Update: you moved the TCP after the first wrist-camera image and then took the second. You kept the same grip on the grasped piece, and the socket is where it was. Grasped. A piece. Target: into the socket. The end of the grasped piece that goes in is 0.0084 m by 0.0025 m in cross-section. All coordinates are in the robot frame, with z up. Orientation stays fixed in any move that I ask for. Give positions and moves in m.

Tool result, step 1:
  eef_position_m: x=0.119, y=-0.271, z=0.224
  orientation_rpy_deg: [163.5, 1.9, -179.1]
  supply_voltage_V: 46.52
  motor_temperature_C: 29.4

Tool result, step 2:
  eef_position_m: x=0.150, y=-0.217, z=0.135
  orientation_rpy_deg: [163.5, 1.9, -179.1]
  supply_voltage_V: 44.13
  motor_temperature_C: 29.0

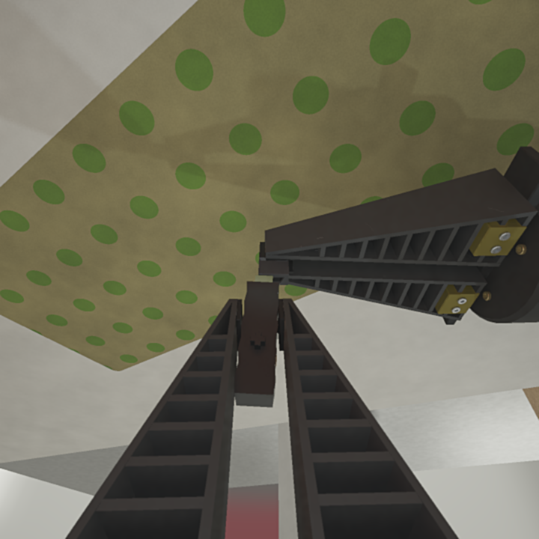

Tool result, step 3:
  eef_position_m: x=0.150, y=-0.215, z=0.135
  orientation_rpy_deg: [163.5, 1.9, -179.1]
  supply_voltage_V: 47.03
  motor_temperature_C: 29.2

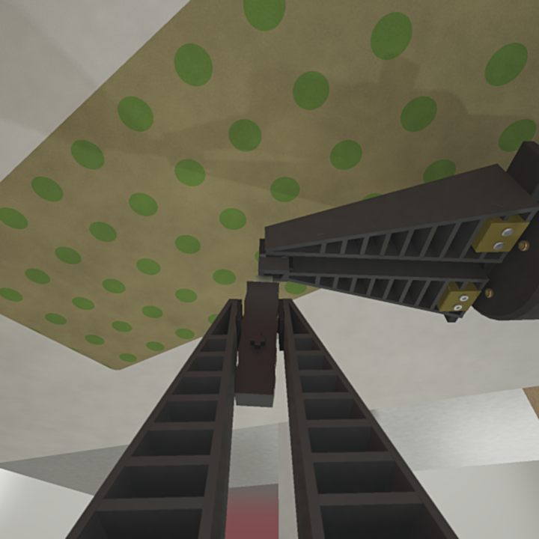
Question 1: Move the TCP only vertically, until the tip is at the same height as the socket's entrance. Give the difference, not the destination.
x=0.000, y=0.000, z=0.000
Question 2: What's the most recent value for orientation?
[163.5, 1.9, -179.1]
